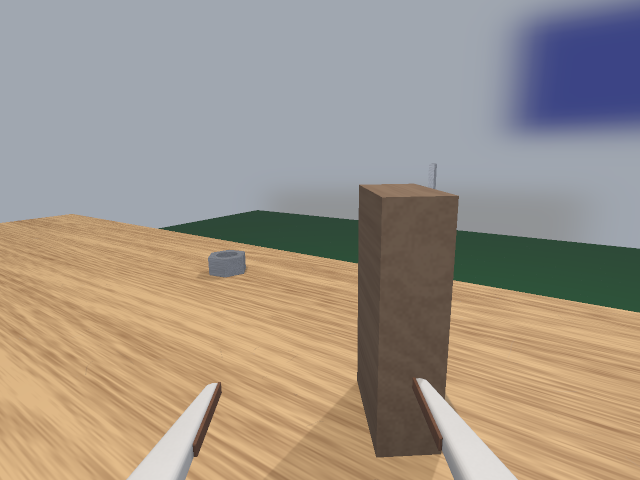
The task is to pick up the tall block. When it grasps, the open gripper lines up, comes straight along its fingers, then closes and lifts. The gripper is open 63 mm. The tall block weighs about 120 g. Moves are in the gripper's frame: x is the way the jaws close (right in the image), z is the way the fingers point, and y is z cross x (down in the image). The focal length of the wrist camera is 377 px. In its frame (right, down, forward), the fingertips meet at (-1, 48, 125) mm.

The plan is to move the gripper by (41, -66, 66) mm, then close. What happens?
The fingers miss it, and close on air.

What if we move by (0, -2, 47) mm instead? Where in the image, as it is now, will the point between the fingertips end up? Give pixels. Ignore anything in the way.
(316, 318)

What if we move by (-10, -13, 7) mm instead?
(286, 340)

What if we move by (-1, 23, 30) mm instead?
(315, 391)

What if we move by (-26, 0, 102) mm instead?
(272, 282)

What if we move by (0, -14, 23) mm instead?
(316, 316)

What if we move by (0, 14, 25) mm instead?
(316, 378)
